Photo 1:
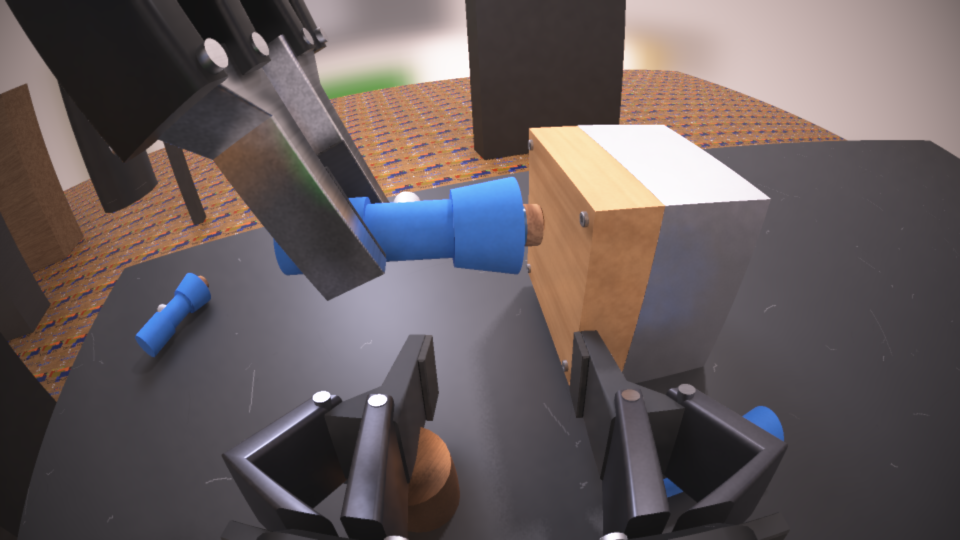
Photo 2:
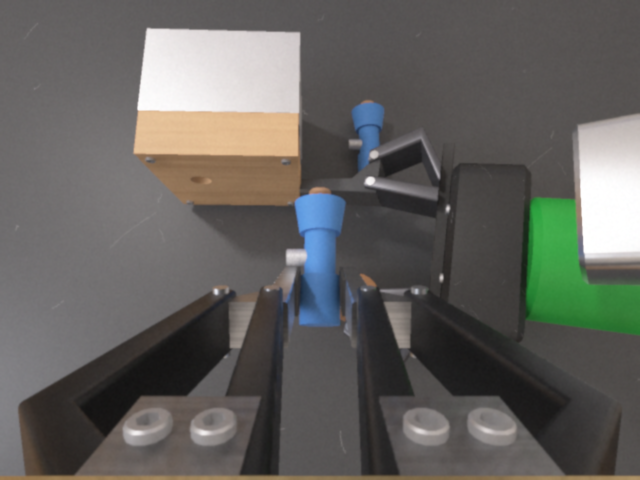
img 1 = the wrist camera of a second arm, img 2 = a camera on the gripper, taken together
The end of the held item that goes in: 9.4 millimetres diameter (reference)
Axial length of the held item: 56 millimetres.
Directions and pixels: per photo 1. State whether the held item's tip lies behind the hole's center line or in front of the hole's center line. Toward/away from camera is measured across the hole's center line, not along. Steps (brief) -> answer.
Photo 1: tip at (538, 224), hole at (541, 219)
Photo 2: tip at (320, 191), hole at (201, 180)
Let g be the gap along the axis, d the offset away from photo 1's camera, and s the offset downward in photo 1
s ≈ 1.4 mm
In photo 1 it looks 0.7 mm out along the axis: 0.97 g + 0.24 d = 0.7
In photo 2 it looks 49.3 mm across the axis (right is positive): -0.68 d + 0.73 s = 49.3
Solving: g = 18.3 mm, d = -71.0 mm
Final answer: in front

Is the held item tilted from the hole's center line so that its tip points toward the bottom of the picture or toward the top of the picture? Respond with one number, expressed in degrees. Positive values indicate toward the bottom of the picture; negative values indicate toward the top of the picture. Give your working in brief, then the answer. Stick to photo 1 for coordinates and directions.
Tip at (538, 224)
30 mm back along its center line: (402, 231)
If it were straight, that would be at (403, 240)
The difference has a component of 8.7 px toward the top of the picture
At about 4.61 px/mm, that's 8.7 / 4.61 = 1.9 mm
Its tail end leans asin(1.9 / 30) = 4° that way, so its tip points toward the bottom of the picture
Final answer: 4

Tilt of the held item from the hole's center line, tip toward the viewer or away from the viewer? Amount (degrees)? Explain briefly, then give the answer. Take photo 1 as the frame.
If it were straight, the held item would be seen about 77° from end-on
It's seen about 75° from end-on
Its tail end leans 77 - 75 = 2° toward the viewer, so its tip points away from the viewer
Final answer: 2 deg away

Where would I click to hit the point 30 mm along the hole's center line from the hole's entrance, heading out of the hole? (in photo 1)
(466, 227)

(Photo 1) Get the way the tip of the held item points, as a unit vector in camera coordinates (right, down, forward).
[0.99, -0.06, 0.11]

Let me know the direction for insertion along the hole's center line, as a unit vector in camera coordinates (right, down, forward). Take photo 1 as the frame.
[0.99, -0.12, 0.07]

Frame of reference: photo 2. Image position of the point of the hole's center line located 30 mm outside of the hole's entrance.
(197, 236)

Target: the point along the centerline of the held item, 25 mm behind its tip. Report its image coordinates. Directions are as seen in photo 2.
(320, 247)

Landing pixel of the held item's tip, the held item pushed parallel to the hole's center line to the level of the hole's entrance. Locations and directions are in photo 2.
(320, 152)

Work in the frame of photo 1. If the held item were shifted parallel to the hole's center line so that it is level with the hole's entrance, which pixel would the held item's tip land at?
(612, 217)

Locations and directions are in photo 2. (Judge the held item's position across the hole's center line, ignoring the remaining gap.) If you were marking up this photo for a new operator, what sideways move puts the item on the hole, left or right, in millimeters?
Left, 55.8 mm

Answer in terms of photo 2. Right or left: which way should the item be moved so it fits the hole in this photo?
left
